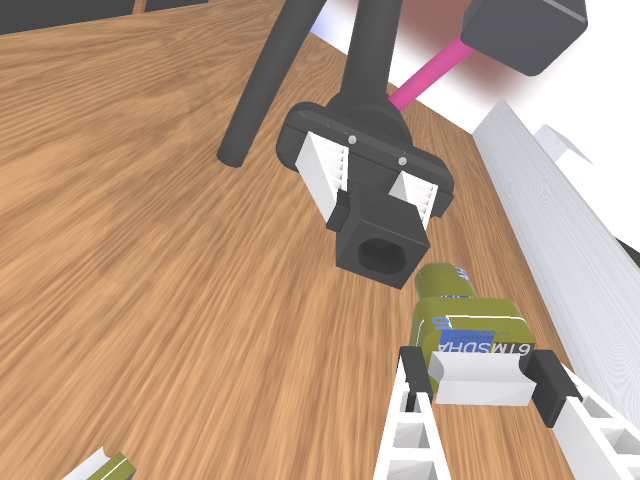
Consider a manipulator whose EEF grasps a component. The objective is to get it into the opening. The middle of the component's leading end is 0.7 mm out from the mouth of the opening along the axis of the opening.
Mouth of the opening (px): (381, 257)
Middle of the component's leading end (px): (438, 275)
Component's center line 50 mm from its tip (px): (473, 365)
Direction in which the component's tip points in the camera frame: [0.02, -0.51, 0.86]
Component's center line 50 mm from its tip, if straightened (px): (470, 368)
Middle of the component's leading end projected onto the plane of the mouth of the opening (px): (438, 274)

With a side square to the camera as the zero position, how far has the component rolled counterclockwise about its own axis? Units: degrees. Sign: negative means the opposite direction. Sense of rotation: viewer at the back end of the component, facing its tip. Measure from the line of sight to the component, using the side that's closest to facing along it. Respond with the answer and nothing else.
-26

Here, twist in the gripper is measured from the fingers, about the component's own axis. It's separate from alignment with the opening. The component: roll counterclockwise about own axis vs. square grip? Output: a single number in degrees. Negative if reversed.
0

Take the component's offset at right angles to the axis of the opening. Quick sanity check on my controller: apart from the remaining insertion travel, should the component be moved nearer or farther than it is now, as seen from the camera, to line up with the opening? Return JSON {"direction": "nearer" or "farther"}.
{"direction": "nearer"}

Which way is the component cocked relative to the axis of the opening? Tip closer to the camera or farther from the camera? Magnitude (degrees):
Farther, 1°

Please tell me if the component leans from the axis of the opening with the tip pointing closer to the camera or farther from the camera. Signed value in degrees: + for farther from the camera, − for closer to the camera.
1

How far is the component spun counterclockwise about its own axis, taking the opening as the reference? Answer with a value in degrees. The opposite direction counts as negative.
22

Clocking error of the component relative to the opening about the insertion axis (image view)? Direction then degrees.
CCW 22 deg

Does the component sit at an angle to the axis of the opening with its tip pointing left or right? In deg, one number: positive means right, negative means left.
-1

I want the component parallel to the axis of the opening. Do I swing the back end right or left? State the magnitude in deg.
Left, 1°
